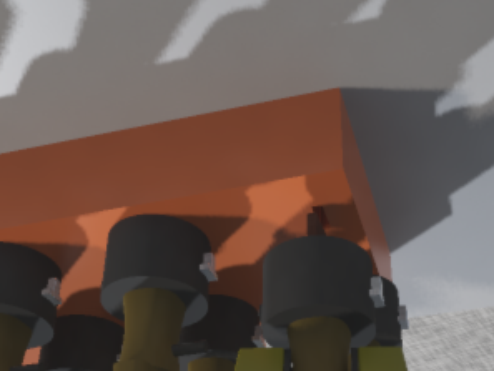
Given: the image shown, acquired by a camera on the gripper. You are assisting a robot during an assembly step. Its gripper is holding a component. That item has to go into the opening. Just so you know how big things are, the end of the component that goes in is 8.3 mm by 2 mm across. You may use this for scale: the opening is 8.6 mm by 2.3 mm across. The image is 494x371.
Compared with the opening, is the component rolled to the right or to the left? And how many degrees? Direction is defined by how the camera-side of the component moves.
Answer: Left, 1 deg

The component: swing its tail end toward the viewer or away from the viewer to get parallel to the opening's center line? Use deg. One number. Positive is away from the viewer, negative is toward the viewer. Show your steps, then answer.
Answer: If it were straight, the component would be seen about 54° from end-on
It's seen about 54° from end-on
Its tail end leans 54 - 54 = 0°
Final answer: 0

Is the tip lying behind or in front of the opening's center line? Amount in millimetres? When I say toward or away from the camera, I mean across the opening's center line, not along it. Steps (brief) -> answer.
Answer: Tip at (316, 223), opening at (321, 217)
Gap along the axis ≈ 2.1 mm
Pushed straight in, it lands at (316, 215)
Its miss has a component of 2.6 px toward the viewer
Scale that way ≈ 2.79 px/mm
Offset = 2.6 / 2.79 = 0.9 mm
Final answer: In front, 0.9 mm
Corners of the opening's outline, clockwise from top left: (311, 206), (321, 205), (331, 228), (321, 229)
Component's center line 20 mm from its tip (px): (318, 304)
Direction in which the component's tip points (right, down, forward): [-0.03, -0.90, 0.44]
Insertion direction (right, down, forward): [-0.03, -0.90, 0.44]
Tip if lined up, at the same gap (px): (321, 225)
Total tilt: 0 deg
